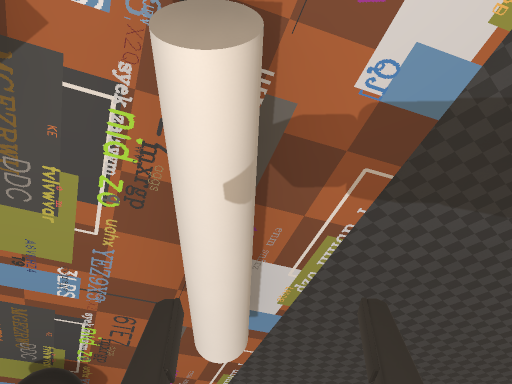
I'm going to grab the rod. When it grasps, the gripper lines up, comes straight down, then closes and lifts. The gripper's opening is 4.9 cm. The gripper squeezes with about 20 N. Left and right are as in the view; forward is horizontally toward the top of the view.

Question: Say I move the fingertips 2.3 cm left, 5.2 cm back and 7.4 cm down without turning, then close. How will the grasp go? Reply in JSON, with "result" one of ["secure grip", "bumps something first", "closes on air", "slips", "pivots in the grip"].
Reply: {"result": "secure grip"}

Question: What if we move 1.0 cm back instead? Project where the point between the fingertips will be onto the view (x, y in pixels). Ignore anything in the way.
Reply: [269, 322]

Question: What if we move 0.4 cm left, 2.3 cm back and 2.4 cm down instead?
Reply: [255, 278]

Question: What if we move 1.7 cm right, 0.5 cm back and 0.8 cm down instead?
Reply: [327, 290]

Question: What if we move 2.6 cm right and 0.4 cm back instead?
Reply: [361, 314]
